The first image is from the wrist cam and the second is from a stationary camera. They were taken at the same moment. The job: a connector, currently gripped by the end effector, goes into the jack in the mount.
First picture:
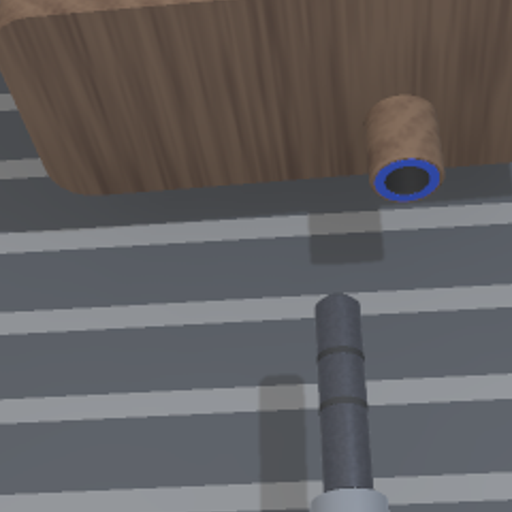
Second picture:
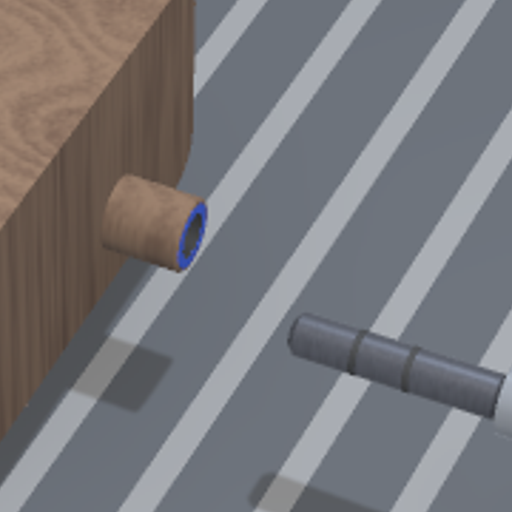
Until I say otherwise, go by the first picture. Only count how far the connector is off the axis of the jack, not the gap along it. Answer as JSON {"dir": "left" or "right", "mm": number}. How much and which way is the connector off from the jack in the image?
{"dir": "left", "mm": 11.4}
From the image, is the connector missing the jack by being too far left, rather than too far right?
Yes
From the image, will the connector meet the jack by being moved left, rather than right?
No
